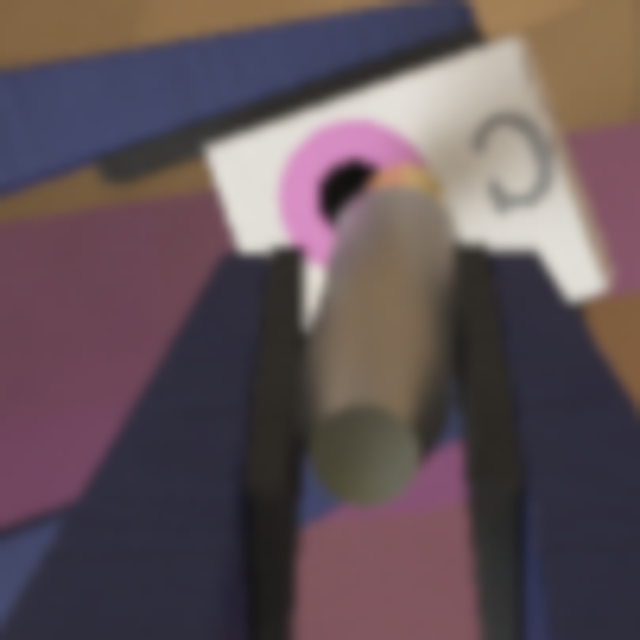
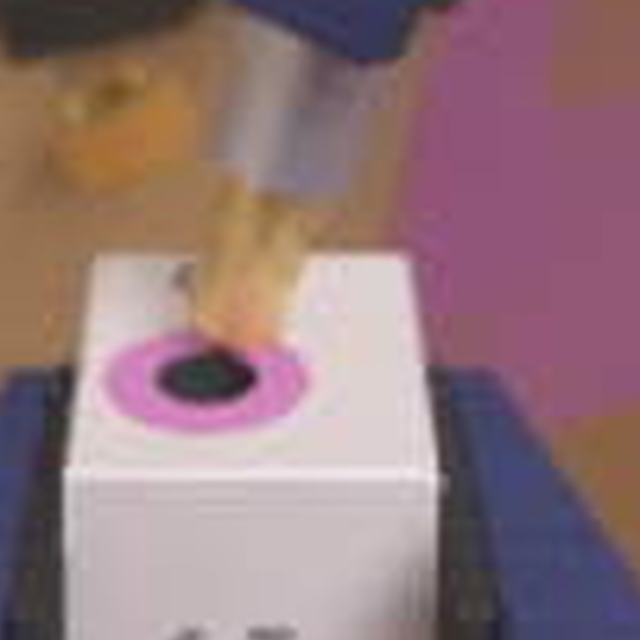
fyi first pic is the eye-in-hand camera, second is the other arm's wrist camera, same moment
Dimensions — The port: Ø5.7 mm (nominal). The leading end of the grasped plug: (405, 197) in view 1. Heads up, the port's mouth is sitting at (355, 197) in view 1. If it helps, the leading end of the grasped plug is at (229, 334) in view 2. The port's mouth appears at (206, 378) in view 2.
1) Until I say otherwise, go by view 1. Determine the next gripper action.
Tilt the grasped plug's back end 3.5° left and 15.5° up in the image, pivoting on its tip. Shift the grasped plug 3.7 mm left. Then slide it straight in.
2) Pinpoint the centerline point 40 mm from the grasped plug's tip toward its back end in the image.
(368, 427)
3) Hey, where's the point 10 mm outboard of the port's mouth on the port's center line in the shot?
(334, 202)
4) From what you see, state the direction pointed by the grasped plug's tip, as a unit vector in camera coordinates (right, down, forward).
[0.06, -0.12, 0.99]
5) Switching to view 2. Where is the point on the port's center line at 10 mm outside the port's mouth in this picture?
(205, 209)
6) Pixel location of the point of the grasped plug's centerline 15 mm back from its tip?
(304, 95)
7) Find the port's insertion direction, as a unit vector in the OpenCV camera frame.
[0.00, 0.95, 0.30]
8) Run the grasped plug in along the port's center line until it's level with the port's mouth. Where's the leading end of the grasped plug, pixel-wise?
(229, 346)
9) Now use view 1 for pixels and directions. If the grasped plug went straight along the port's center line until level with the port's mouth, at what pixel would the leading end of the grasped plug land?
(406, 197)
